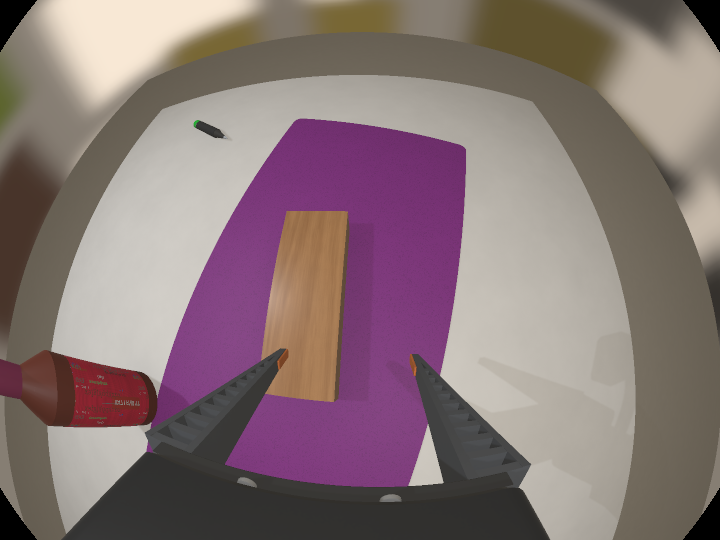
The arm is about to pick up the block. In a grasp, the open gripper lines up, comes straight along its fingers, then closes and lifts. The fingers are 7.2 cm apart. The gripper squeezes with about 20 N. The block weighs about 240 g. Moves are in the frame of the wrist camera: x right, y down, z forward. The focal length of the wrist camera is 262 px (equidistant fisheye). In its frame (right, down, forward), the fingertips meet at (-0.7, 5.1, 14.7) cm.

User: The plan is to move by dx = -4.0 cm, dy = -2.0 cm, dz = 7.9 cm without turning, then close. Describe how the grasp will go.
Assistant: It's held firmly, and lifts cleanly.

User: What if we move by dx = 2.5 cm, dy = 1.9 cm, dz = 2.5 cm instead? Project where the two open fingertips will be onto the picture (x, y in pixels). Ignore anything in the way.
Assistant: (334, 368) and (436, 369)

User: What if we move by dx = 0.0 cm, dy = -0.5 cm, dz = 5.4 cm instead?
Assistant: (305, 326) and (397, 329)

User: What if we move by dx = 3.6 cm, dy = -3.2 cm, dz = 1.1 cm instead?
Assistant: (348, 299) and (461, 301)

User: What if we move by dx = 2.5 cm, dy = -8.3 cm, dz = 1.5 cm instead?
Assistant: (331, 217) and (443, 220)

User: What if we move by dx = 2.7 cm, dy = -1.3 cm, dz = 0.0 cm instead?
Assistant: (332, 333) and (454, 334)

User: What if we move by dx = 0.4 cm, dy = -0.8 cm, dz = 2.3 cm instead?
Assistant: (302, 331) and (409, 335)

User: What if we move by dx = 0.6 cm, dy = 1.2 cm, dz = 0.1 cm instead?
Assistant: (300, 371) and (418, 375)

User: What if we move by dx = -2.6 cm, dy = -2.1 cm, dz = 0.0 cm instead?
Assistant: (247, 316) and (366, 323)
